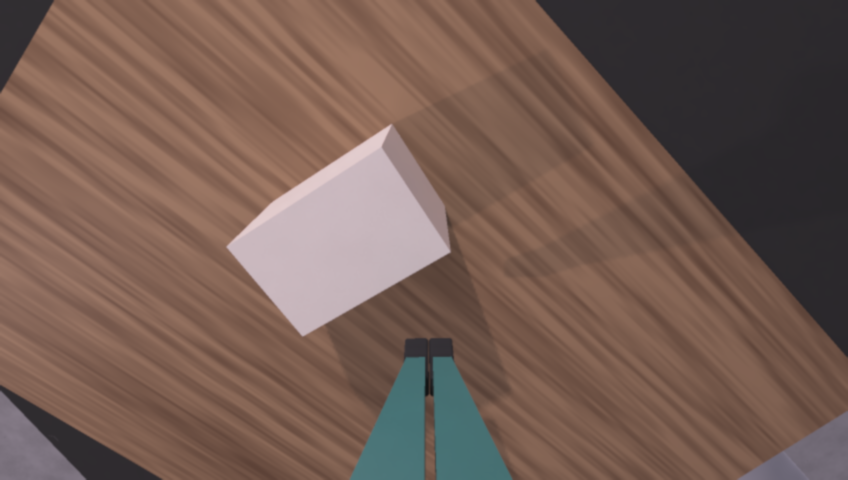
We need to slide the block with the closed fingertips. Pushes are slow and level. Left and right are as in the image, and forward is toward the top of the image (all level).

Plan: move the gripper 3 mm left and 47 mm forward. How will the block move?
It slides, and turns counterclockwise by about 30° (seen from above).

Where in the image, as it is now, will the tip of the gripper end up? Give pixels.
(419, 216)

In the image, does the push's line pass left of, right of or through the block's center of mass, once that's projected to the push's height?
Right of it

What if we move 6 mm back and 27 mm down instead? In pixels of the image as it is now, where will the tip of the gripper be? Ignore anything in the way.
(428, 319)

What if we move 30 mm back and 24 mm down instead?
(428, 373)

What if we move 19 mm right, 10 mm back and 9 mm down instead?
(479, 355)

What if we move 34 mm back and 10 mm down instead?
(428, 406)

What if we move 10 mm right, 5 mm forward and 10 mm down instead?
(456, 318)

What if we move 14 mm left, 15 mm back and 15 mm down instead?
(390, 356)
